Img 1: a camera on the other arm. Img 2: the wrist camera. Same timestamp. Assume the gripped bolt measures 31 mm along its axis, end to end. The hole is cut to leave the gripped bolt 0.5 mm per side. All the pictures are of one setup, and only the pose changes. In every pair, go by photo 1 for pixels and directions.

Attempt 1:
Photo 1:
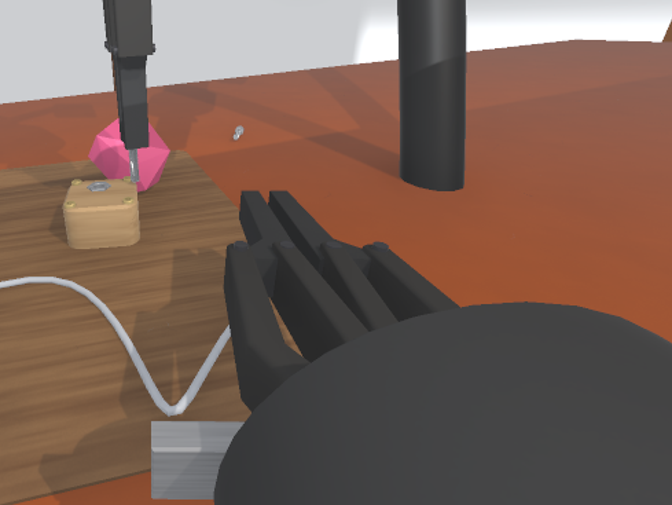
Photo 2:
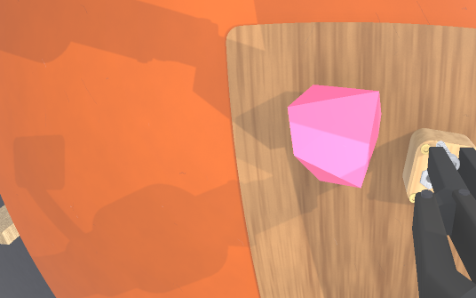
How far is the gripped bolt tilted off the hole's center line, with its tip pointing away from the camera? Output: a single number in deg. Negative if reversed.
0.0
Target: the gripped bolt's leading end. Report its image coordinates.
(135, 180)
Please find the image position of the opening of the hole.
(98, 185)

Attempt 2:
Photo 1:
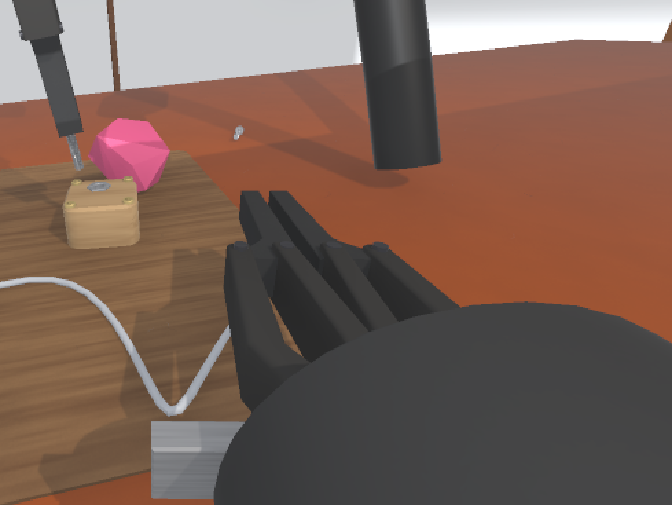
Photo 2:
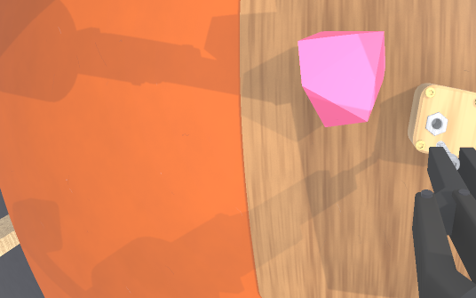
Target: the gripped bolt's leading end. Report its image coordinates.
(79, 168)
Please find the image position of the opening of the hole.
(98, 185)
